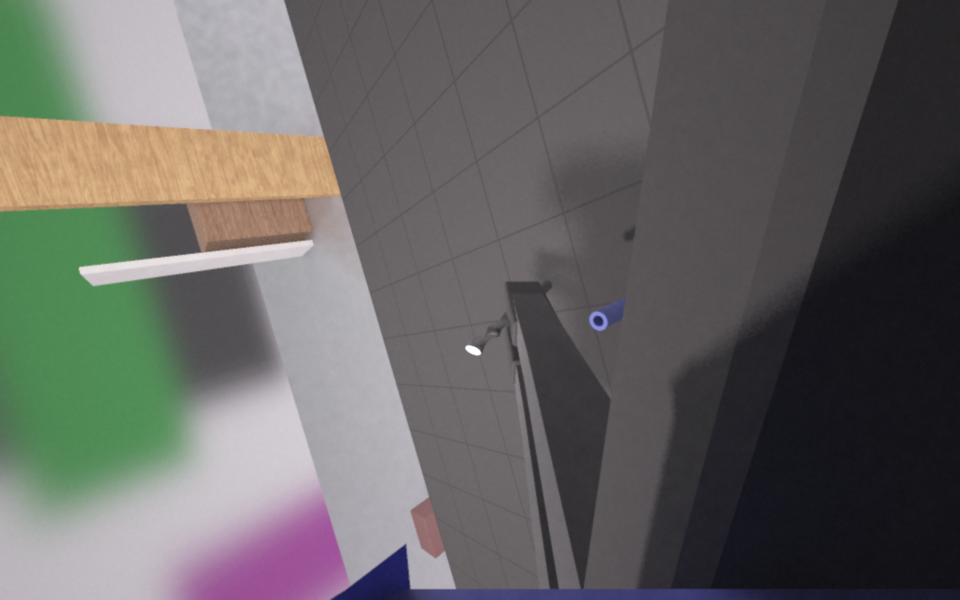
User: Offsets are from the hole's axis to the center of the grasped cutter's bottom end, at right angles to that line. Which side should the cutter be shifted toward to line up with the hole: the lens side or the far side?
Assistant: the lens side

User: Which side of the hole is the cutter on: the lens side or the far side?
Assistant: the far side

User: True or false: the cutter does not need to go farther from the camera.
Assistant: True

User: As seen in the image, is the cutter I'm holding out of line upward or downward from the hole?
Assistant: upward

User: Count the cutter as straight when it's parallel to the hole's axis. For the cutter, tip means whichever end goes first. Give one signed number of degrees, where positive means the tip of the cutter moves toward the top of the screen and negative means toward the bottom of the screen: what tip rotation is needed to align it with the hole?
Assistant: -11

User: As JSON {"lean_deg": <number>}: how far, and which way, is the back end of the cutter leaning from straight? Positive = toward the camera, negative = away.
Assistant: {"lean_deg": 16}

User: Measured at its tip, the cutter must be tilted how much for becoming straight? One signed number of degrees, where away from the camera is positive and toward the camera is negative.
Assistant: -16°
